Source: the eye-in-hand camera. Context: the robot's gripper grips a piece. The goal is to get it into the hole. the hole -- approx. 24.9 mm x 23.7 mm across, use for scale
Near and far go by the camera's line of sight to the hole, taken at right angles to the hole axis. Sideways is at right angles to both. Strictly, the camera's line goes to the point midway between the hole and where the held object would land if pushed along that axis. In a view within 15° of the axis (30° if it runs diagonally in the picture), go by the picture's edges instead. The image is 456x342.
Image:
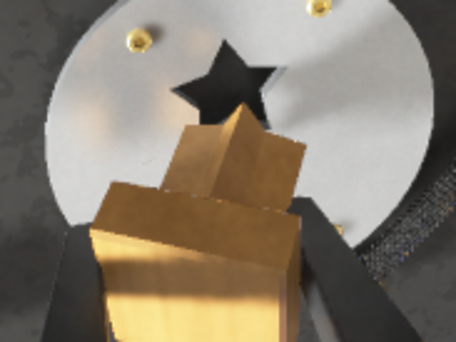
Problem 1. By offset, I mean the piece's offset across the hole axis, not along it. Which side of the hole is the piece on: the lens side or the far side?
the far side

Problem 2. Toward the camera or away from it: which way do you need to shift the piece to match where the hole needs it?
Toward

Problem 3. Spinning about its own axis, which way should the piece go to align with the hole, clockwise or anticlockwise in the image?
It should go anticlockwise.

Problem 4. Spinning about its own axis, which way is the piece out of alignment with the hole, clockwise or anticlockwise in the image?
It's out clockwise.

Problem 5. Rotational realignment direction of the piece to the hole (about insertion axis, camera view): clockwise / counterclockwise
counterclockwise

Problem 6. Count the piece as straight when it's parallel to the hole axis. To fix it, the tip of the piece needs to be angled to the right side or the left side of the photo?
It needs to be angled to the left side.

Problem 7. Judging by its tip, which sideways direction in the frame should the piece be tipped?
Left

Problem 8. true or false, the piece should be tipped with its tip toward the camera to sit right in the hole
false
